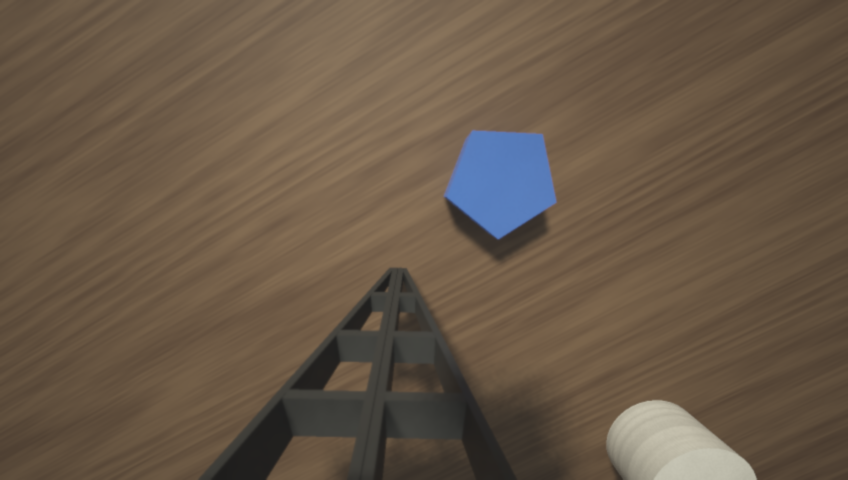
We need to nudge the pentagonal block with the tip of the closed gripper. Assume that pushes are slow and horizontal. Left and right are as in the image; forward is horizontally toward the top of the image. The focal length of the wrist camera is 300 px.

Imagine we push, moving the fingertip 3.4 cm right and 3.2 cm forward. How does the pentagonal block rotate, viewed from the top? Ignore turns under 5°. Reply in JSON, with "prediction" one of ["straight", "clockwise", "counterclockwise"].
{"prediction": "straight"}

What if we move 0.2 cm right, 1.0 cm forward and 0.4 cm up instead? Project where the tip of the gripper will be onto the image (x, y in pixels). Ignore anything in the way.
(401, 251)
